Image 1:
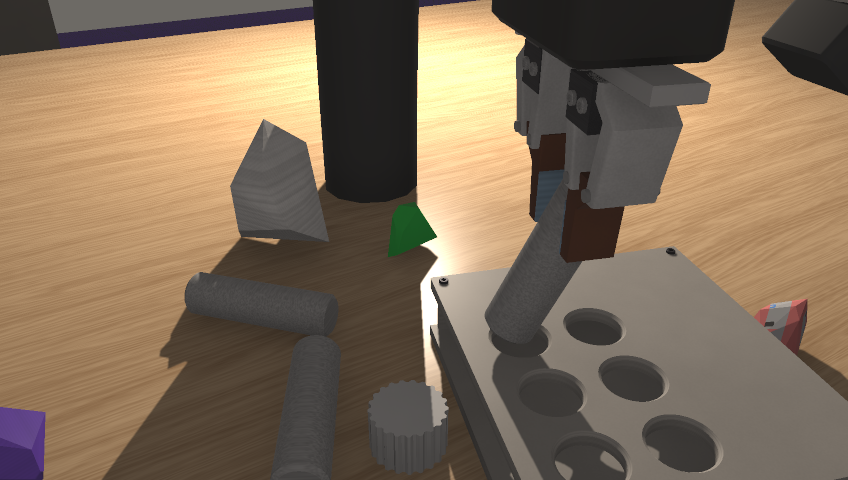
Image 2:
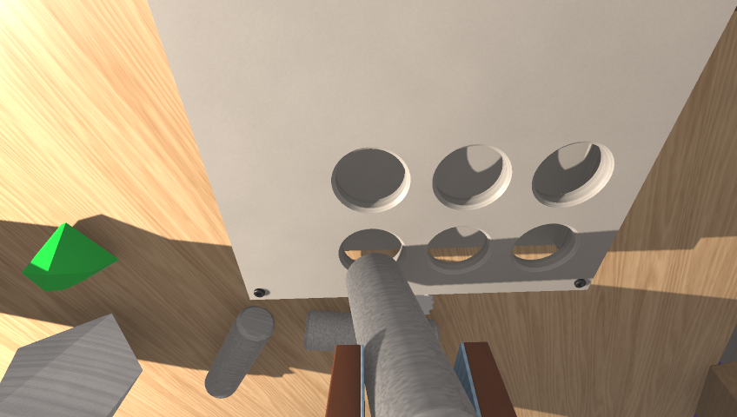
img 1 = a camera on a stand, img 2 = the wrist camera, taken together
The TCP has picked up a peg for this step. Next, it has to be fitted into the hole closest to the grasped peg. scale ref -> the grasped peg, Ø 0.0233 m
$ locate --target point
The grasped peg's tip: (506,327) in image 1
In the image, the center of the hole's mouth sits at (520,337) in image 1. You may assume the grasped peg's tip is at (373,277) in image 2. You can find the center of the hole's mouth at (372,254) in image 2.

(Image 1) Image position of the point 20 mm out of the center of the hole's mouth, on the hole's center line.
(523,300)

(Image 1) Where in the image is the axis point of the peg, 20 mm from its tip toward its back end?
(527,293)

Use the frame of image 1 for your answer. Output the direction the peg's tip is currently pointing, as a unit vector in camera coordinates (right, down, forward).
[-0.38, 0.78, 0.51]

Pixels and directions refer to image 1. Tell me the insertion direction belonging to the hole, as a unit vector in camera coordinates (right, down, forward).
[0.00, 0.87, 0.50]

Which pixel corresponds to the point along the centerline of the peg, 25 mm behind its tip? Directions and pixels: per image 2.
(384,310)

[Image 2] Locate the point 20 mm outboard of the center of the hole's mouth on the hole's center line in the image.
(373,292)

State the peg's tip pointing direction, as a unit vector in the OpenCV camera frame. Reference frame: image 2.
[-0.15, -0.29, 0.94]

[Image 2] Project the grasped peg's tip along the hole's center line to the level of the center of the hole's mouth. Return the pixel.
(372,265)

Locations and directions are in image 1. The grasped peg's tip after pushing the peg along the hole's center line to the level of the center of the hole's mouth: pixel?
(505,339)

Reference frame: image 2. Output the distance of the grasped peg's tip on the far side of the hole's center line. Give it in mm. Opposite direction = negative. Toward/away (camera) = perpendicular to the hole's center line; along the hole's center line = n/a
6.6

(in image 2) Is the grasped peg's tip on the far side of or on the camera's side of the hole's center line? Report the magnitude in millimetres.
6.6 mm to the far side

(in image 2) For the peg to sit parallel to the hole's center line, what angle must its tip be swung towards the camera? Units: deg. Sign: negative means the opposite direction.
21

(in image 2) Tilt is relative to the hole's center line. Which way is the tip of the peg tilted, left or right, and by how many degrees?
Left, 8 degrees

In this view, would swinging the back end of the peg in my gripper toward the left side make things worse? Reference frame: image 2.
No

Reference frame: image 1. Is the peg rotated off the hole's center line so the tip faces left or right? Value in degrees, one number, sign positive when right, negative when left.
-22
